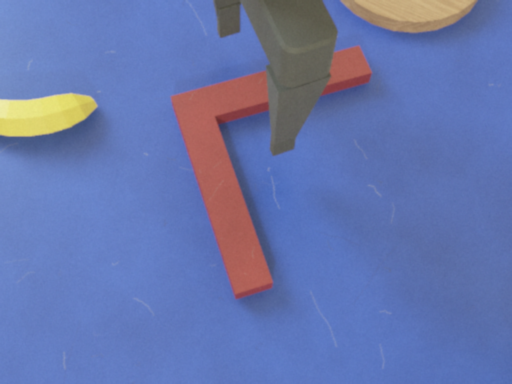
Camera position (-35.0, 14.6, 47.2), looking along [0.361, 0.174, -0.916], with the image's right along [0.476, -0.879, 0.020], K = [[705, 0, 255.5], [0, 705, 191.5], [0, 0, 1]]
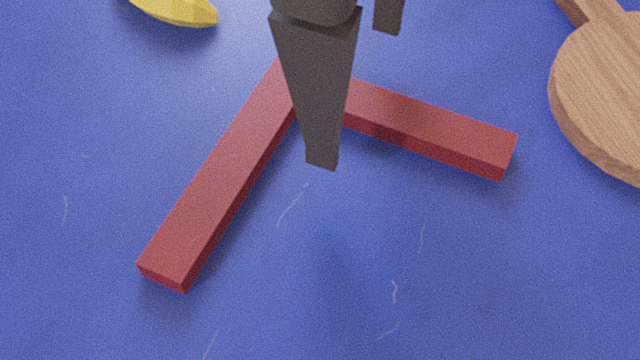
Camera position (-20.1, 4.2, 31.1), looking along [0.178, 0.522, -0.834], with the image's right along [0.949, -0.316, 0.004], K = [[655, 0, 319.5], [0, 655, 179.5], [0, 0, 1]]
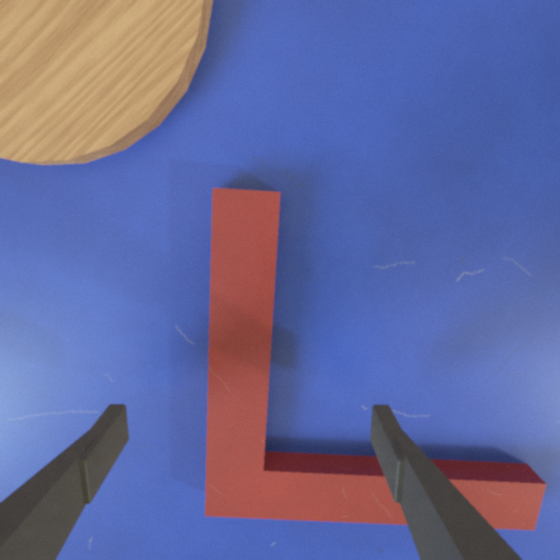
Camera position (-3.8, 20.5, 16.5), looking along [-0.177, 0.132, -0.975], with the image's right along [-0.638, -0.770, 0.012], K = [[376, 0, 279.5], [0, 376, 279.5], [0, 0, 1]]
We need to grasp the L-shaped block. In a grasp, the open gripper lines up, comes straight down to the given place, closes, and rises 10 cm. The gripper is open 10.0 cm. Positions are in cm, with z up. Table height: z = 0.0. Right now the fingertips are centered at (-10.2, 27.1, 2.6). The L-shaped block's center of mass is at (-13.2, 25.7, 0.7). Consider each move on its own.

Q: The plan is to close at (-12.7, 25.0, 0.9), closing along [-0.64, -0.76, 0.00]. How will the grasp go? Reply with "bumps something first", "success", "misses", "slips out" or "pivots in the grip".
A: bumps something first

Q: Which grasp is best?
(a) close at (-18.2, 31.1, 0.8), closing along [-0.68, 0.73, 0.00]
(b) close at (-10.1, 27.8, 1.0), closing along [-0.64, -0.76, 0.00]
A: (b)

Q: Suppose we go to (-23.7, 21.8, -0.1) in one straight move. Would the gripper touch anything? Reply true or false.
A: true

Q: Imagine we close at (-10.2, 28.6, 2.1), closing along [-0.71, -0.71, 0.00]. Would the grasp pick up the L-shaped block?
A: No

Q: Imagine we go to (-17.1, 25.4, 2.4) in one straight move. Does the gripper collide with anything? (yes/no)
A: no

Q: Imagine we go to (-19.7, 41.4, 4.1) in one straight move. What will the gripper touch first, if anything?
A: Nothing

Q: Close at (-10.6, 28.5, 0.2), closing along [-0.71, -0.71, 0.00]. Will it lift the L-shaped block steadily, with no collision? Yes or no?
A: Yes

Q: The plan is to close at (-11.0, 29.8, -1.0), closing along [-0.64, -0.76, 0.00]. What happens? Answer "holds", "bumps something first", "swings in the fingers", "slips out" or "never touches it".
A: bumps something first
